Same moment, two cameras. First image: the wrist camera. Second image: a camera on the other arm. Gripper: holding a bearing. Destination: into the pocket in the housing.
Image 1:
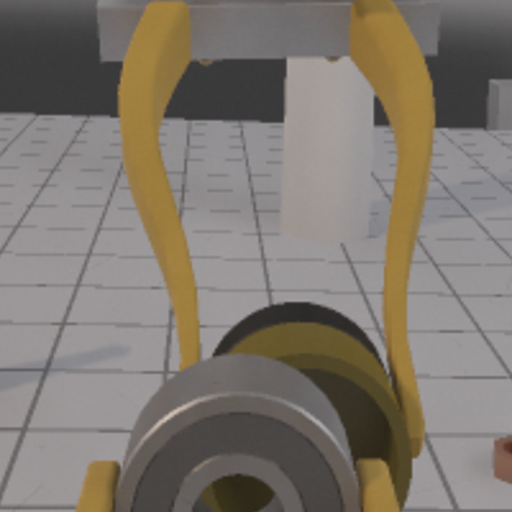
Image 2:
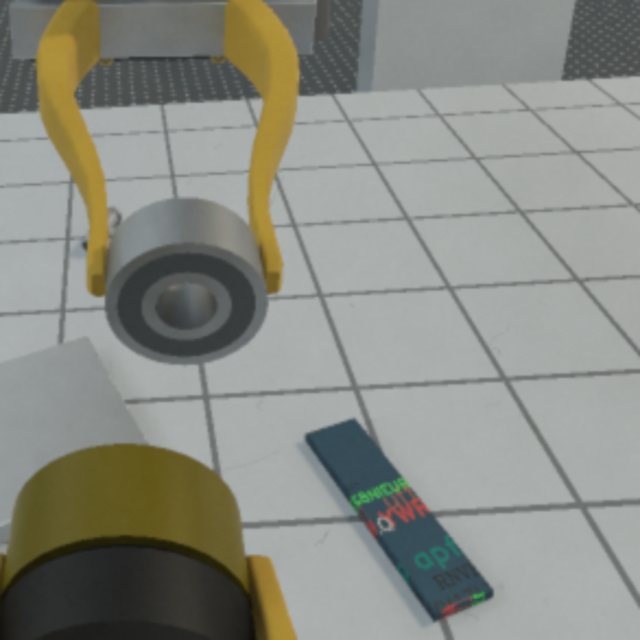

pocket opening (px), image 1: [304, 464]
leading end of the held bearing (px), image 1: [238, 471]
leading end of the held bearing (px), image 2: [186, 306]
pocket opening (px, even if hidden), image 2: [126, 523]
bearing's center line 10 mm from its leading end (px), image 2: [183, 265]
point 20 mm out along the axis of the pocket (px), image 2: [127, 409]
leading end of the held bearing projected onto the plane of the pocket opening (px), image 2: [198, 456]
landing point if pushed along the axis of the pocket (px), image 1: [238, 371]
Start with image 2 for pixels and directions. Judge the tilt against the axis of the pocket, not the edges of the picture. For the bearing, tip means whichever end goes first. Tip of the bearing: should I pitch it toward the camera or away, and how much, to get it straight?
Toward, 3°
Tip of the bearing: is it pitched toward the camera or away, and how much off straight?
Away, 3°
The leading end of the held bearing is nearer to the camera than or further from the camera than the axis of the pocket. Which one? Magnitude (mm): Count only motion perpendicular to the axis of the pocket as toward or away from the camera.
nearer, 12.7 mm
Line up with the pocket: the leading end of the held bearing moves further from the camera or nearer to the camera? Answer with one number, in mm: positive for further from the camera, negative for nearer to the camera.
+12.7
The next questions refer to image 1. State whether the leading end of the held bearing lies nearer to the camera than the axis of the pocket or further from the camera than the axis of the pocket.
nearer
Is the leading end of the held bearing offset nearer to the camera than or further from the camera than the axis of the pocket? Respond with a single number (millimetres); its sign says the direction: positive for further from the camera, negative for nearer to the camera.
-13.7
